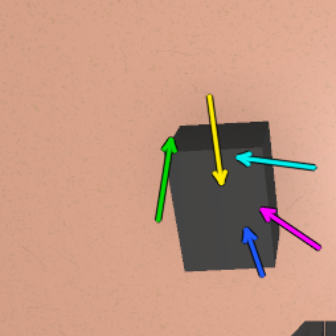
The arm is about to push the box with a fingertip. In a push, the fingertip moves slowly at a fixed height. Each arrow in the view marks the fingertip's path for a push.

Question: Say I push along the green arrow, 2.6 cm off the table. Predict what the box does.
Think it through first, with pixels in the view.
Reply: The push goes from (158, 220) to (171, 139).
In the view, it goes mostly up.
The center of mass is at (227, 195). Projected to the push's height, it's at (223, 205).
The push's line passes left of the center of mass.
Pushing up, left of the center of mass, turns it clockwise.
Answer: It slides, and turns clockwise by about 10° (seen from above).
